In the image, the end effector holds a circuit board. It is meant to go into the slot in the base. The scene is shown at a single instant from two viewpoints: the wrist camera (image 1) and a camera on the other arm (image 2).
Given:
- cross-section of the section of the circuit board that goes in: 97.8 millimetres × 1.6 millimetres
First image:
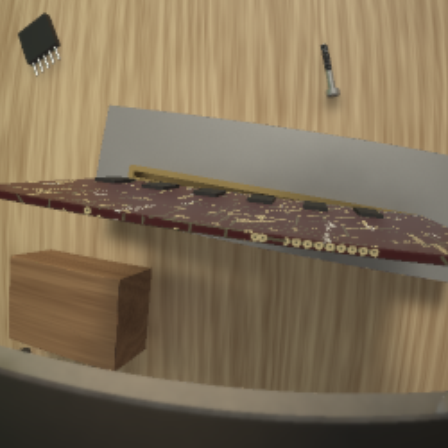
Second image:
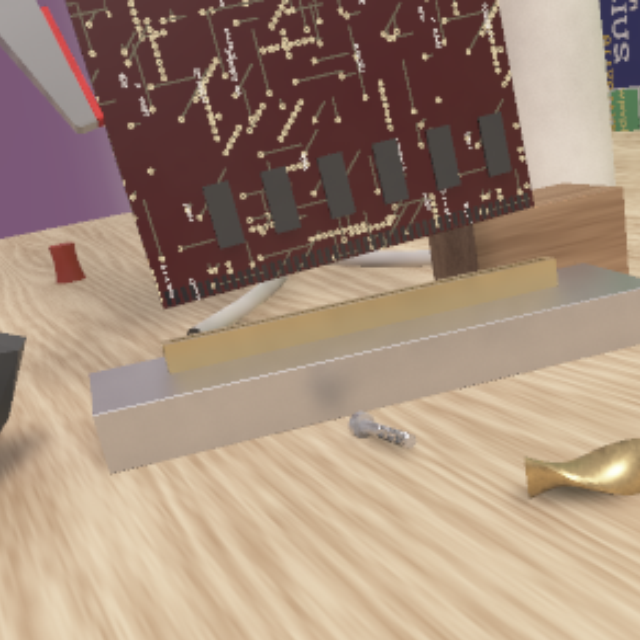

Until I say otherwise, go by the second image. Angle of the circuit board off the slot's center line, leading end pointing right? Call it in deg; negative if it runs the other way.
4

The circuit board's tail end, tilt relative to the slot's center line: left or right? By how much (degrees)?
4 degrees left

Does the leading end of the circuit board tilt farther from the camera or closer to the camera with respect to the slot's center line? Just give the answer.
Closer

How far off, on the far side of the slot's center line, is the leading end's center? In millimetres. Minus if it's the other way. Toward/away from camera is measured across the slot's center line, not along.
0

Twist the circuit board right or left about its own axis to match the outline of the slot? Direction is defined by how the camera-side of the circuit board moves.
Left

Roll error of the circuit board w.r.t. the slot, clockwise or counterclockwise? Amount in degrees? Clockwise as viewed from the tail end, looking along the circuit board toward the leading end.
3 degrees counterclockwise
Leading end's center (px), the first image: x=263, y=198
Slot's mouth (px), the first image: x=268, y=198
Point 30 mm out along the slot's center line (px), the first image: x=253, y=197
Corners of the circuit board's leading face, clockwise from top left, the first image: x=123, y=177, x=414, y=214, x=413, y=219, x=122, y=182
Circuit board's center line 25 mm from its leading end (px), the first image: x=253, y=206
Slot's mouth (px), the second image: x=364, y=298
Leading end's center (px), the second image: x=356, y=256
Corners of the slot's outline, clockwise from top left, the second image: x=177, y=339, x=535, y=260, x=538, y=261, x=178, y=340
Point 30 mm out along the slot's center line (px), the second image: x=342, y=173
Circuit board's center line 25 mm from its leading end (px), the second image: x=330, y=150
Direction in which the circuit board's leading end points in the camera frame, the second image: [0.23, 0.90, 0.36]
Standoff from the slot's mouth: 11 mm
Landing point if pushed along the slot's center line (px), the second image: x=363, y=298
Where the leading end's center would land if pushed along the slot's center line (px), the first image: x=268, y=198

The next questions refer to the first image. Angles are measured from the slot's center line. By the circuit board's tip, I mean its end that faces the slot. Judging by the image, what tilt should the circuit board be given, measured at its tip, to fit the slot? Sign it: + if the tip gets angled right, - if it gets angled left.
2°
